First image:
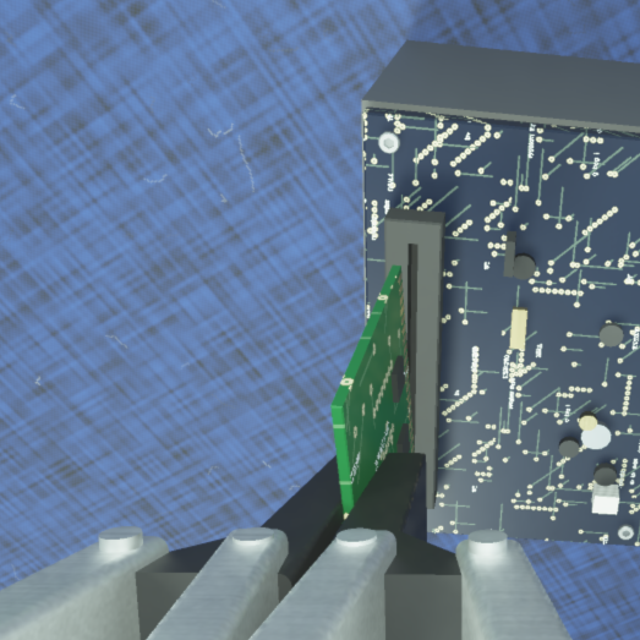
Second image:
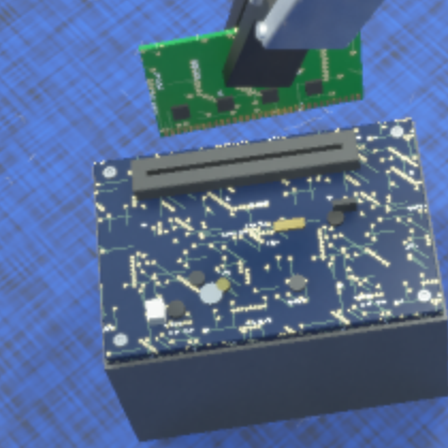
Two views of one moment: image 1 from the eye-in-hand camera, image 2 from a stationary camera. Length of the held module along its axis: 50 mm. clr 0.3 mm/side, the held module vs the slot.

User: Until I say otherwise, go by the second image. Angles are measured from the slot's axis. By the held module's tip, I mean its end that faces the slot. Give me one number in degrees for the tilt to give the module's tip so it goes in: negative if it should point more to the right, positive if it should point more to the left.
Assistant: -2°
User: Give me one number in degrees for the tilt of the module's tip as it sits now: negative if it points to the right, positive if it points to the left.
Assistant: +2°
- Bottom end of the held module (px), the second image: (262,116)
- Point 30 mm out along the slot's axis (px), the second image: (234,114)
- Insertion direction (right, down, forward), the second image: [0.02, 0.51, 0.86]
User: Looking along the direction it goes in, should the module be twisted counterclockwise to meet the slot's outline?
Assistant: No.
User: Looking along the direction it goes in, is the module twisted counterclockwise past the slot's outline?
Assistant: Yes.
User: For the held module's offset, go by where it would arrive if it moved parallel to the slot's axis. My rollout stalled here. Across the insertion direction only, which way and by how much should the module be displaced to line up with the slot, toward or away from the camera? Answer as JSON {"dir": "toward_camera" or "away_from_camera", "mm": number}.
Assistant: {"dir": "away_from_camera", "mm": 4.4}
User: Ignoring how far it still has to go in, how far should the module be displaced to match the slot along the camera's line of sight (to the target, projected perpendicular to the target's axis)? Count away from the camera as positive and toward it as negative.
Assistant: +4.4 mm
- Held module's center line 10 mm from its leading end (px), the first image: (400,450)
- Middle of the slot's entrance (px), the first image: (411,378)
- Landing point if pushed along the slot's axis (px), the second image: (272,165)
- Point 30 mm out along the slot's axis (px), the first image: (391,452)
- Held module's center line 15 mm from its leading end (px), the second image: (258,91)
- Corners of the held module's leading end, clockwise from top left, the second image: (163,133), (359,96), (360,100), (164,137)
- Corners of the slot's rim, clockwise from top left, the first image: (407,246), (417,247), (414,490), (405,490)
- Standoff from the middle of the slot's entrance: 0.0320 m
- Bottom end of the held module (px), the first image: (408,422)
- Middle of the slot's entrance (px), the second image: (244,159)
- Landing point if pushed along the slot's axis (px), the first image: (428,345)
